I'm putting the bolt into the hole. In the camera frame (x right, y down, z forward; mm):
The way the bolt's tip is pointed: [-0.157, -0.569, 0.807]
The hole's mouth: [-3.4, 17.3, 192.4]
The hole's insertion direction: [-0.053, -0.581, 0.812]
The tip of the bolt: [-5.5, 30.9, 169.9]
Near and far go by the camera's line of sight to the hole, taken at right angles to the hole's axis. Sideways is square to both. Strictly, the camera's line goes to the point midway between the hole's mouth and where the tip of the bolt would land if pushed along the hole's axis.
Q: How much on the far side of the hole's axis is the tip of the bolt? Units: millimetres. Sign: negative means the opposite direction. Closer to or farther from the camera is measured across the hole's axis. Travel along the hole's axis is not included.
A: -2.1
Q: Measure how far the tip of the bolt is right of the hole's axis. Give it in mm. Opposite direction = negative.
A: -3.5
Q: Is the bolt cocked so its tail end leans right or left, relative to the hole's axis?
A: right
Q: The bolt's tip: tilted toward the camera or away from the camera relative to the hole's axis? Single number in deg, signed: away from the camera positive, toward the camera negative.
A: 0
